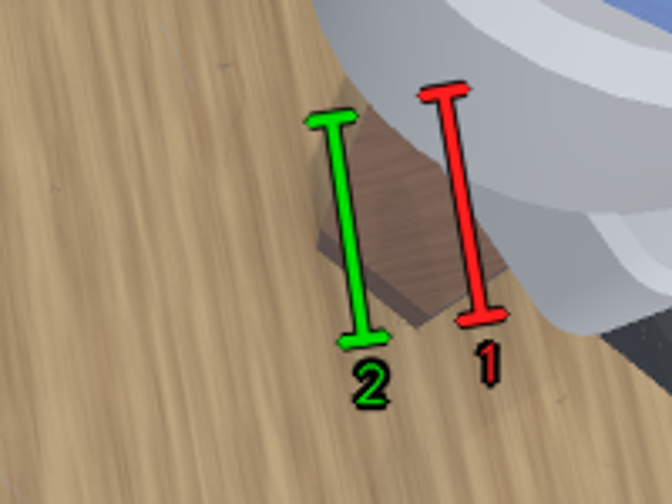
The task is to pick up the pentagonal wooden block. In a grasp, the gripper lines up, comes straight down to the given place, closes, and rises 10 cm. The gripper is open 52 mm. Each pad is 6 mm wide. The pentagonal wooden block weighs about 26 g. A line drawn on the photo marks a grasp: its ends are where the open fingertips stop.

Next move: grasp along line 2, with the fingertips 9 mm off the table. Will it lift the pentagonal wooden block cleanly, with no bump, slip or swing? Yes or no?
No
